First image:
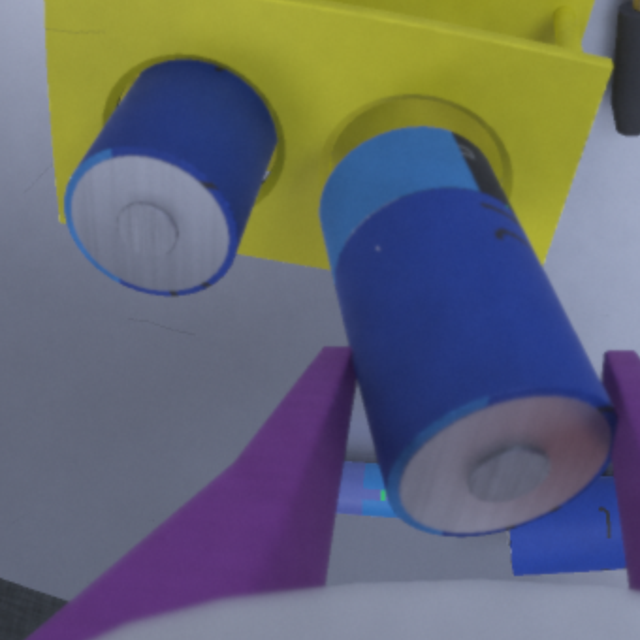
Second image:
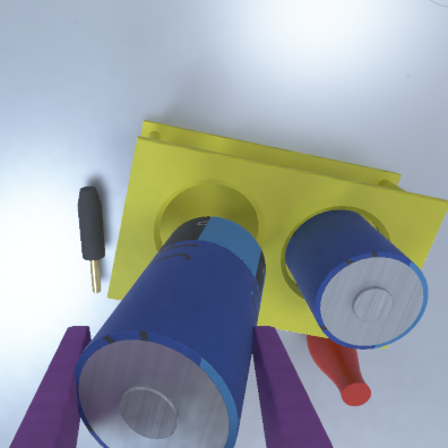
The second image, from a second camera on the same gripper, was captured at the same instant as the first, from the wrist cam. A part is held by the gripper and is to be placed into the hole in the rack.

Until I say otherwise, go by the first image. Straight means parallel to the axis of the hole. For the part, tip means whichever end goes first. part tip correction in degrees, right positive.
17
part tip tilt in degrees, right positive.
-17
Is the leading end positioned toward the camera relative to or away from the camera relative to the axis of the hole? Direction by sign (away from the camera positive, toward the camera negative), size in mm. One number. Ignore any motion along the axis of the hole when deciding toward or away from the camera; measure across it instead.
-4.6
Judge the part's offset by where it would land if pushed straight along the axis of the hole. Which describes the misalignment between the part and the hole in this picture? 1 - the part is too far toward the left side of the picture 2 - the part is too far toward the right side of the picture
1
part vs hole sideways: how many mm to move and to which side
0.7 mm, right
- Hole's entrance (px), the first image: (415, 180)
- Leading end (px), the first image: (408, 202)
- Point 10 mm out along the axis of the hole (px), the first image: (411, 209)
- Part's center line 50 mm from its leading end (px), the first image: (484, 409)
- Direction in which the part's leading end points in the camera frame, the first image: [-0.30, -0.66, 0.69]
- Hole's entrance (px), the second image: (209, 233)
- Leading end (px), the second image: (213, 264)
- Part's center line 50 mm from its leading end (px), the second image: (167, 369)
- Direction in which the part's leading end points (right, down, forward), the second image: [0.29, -0.27, 0.92]
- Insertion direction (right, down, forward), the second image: [0.00, -0.30, 0.95]
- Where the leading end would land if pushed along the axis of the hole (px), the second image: (209, 245)
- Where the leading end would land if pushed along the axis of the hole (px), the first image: (413, 160)
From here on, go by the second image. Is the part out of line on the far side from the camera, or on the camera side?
On the far side from the camera, 4.5 mm.
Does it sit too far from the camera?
Yes.
